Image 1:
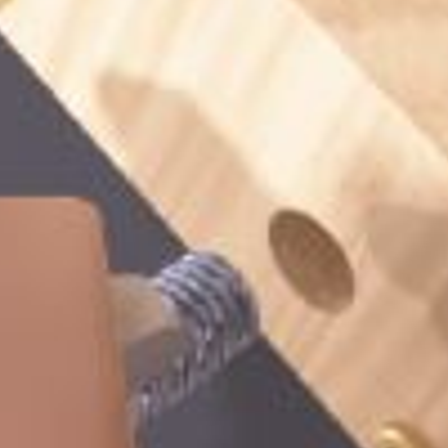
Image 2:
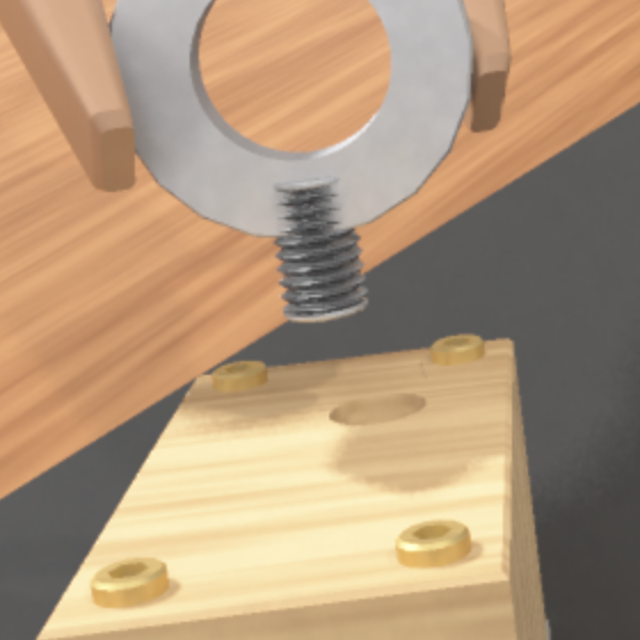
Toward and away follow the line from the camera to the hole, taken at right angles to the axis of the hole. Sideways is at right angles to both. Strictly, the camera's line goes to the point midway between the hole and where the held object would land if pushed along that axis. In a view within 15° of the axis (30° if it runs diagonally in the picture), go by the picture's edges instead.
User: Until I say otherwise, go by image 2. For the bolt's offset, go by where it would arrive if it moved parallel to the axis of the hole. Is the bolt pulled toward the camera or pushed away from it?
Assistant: pulled
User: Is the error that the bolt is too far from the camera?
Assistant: No
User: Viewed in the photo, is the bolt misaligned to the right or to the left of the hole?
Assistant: Left
